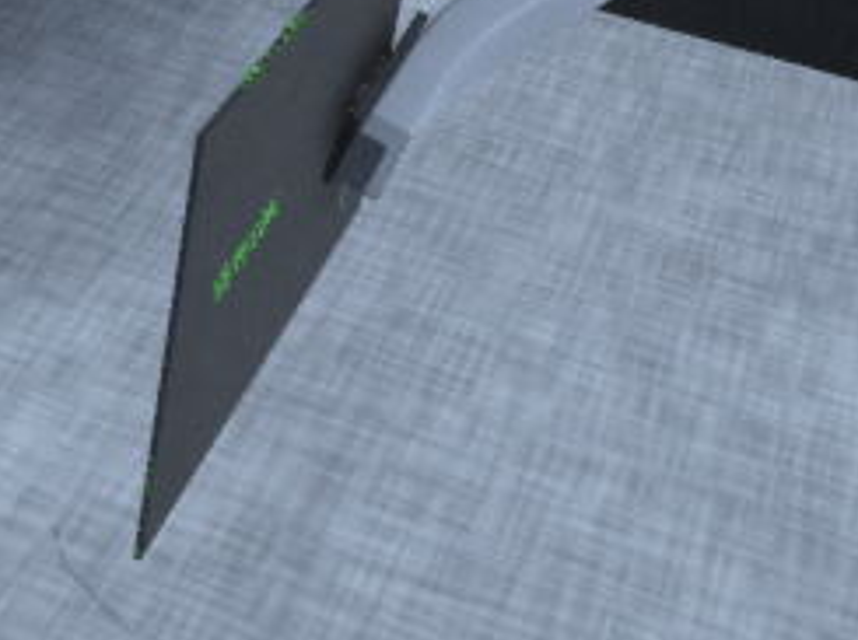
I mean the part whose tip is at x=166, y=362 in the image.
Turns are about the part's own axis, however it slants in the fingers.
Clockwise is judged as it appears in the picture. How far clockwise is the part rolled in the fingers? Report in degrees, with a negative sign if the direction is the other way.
-15

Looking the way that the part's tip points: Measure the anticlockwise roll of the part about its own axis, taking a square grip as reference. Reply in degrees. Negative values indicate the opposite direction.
-15

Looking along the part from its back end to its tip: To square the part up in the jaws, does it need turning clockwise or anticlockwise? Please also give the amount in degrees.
15° anticlockwise
